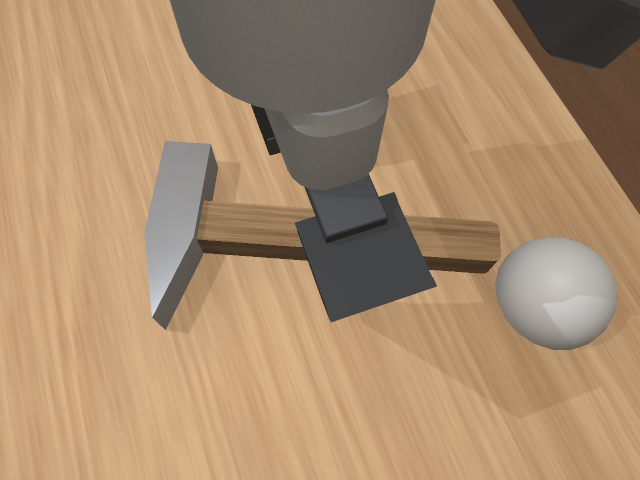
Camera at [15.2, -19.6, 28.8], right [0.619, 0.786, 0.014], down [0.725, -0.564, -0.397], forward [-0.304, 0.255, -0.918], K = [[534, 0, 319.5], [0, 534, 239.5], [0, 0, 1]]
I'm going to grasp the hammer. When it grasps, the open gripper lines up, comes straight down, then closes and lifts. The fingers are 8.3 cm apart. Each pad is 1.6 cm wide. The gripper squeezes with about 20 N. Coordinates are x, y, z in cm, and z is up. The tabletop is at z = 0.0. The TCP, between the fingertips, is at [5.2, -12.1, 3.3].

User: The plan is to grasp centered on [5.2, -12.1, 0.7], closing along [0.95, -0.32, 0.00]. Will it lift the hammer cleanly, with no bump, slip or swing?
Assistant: No
